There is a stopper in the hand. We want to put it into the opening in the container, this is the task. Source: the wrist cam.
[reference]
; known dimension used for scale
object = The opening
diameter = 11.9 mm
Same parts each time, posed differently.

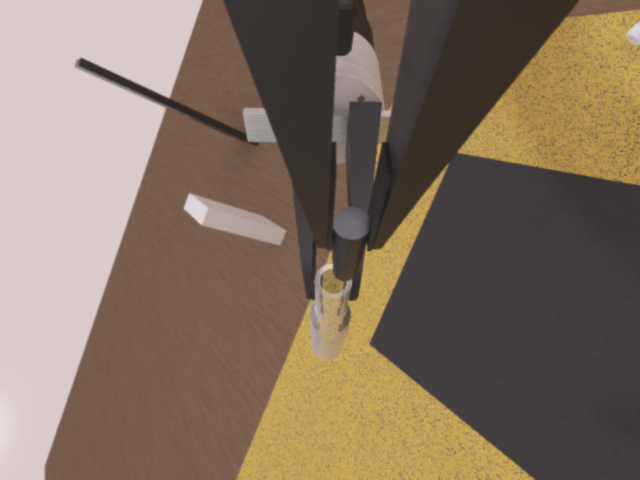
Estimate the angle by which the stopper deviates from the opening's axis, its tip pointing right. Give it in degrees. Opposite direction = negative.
0
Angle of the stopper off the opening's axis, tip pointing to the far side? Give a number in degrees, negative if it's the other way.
0
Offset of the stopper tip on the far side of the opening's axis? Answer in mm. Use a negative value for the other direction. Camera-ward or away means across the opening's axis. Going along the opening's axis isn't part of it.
-4.5
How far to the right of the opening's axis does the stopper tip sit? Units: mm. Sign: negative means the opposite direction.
+4.1
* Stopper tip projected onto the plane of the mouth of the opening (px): (341, 291)
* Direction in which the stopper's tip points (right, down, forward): [-0.01, 0.51, 0.86]

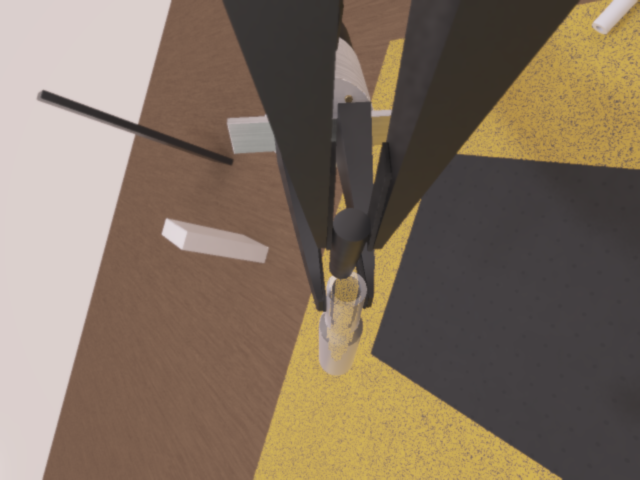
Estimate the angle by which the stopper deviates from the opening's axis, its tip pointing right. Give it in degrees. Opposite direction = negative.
-3
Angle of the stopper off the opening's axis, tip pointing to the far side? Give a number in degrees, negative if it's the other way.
+4
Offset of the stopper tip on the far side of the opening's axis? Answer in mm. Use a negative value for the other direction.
+2.4
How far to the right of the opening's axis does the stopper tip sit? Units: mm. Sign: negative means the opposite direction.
-3.2
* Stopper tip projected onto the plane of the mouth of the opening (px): (339, 282)
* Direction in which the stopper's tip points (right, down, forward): [-0.05, 0.47, 0.88]

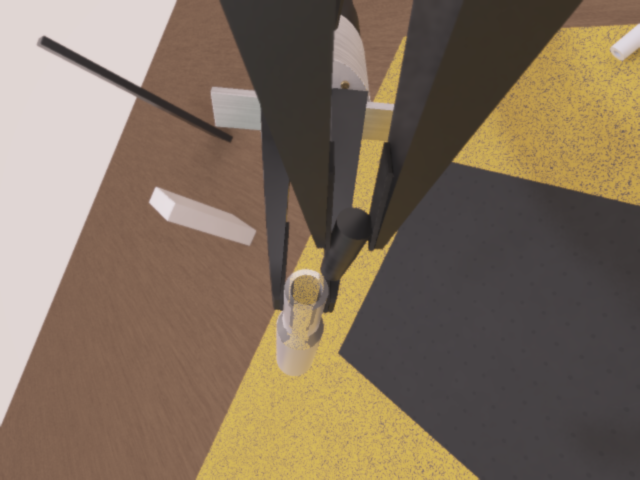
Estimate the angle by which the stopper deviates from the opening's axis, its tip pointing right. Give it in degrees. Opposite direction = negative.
-5
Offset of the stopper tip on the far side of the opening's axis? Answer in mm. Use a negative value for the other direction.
+10.0
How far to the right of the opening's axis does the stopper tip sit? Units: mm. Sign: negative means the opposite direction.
+7.6
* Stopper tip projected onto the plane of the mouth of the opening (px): (331, 270)
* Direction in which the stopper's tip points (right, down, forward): [-0.19, 0.50, 0.85]

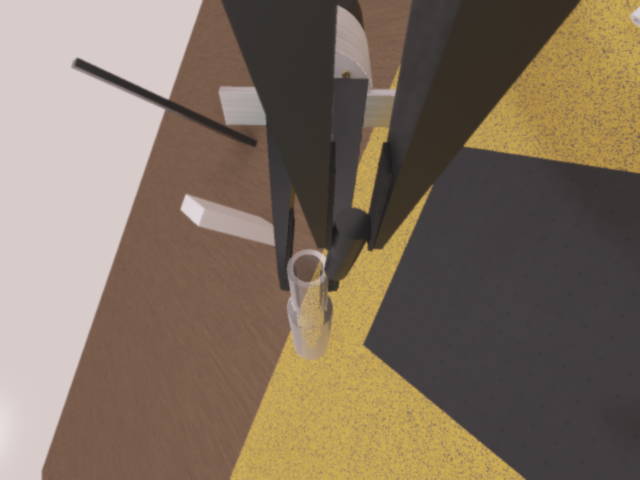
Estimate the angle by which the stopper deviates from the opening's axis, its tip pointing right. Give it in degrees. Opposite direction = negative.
-7
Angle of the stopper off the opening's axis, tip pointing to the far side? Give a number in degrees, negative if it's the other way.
0
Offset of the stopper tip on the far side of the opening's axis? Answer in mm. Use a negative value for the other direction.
-1.3
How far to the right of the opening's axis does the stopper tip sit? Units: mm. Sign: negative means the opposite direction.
+10.7
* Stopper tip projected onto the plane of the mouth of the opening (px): (335, 271)
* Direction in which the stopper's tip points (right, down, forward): [-0.13, 0.50, 0.86]

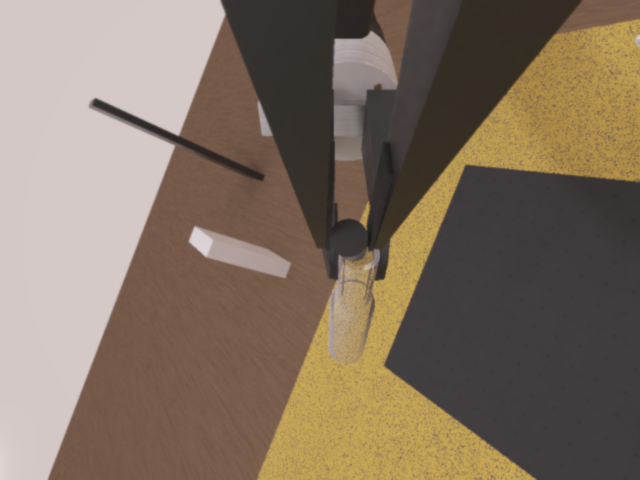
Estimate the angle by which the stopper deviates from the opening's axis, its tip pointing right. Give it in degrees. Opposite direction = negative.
+3
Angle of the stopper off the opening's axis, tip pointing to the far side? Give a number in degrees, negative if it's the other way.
+29
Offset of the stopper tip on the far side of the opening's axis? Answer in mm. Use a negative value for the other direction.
-1.2
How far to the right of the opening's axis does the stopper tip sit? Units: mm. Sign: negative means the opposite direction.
-2.3
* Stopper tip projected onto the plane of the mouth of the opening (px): (353, 254)
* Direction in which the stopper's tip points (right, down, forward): [0.14, 0.13, 0.98]

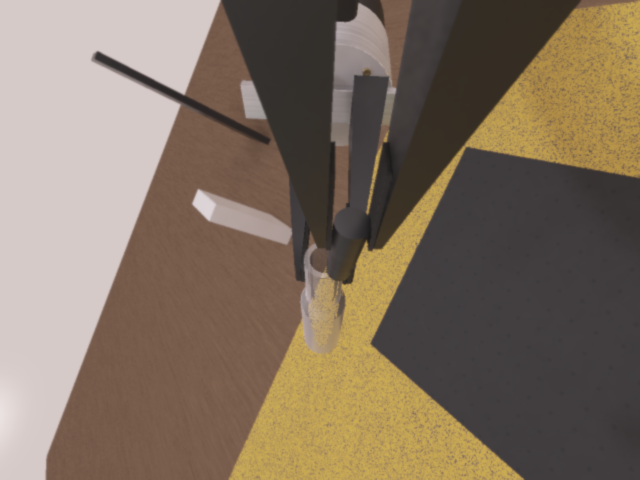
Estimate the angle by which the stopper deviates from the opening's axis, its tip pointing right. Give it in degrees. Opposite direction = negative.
-5
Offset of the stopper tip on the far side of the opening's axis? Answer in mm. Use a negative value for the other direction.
-5.3
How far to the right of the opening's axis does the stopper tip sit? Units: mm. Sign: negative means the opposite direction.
+5.5
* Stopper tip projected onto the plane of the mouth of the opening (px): (338, 272)
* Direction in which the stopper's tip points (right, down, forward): [-0.09, 0.51, 0.86]

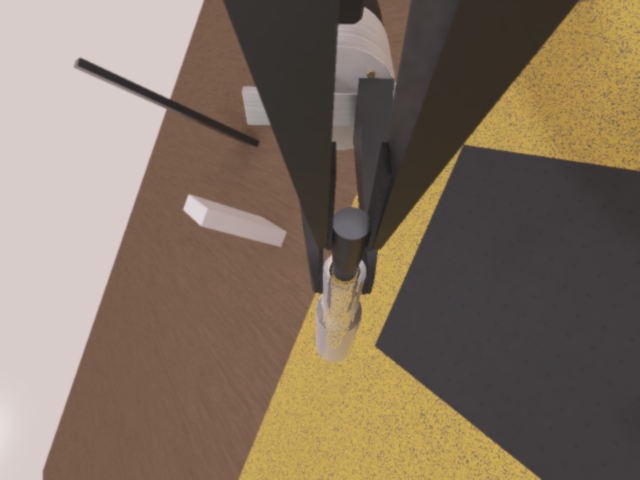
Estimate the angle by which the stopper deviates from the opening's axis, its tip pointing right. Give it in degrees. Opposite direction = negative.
0
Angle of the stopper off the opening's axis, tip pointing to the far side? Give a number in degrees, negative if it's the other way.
0
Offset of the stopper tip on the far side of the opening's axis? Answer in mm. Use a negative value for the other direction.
0.0
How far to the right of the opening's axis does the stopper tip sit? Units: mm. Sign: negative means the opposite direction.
0.0
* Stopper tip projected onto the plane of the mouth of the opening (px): (344, 270)
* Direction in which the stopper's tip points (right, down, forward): [-0.01, 0.51, 0.86]

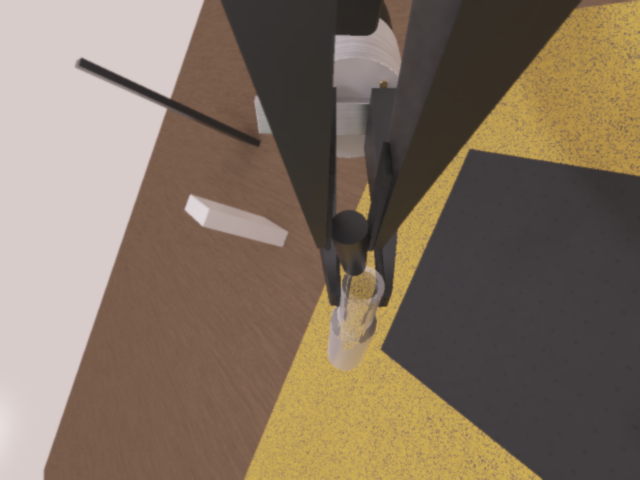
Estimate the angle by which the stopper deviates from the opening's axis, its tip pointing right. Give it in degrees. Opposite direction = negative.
+6
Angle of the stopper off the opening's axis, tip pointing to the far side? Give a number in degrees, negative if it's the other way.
+8
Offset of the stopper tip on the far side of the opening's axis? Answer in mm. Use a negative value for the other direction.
+5.7
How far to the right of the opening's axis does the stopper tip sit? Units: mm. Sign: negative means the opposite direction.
-5.0
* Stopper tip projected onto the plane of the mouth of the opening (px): (353, 268)
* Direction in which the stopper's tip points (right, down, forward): [0.13, 0.41, 0.90]
